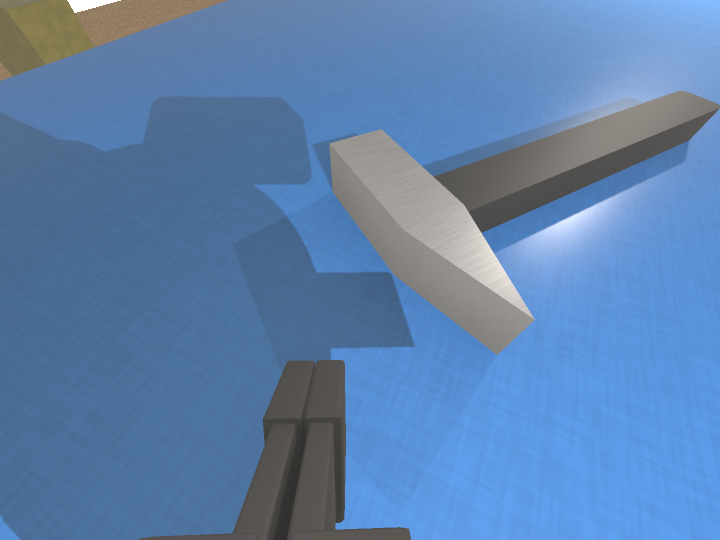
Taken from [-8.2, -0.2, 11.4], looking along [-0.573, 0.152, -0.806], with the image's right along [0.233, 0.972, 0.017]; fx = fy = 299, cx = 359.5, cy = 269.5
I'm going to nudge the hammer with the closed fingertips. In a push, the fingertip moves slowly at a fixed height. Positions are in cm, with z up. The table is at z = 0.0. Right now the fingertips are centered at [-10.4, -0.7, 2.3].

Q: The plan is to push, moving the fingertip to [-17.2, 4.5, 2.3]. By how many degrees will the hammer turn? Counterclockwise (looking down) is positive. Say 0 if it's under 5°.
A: 0
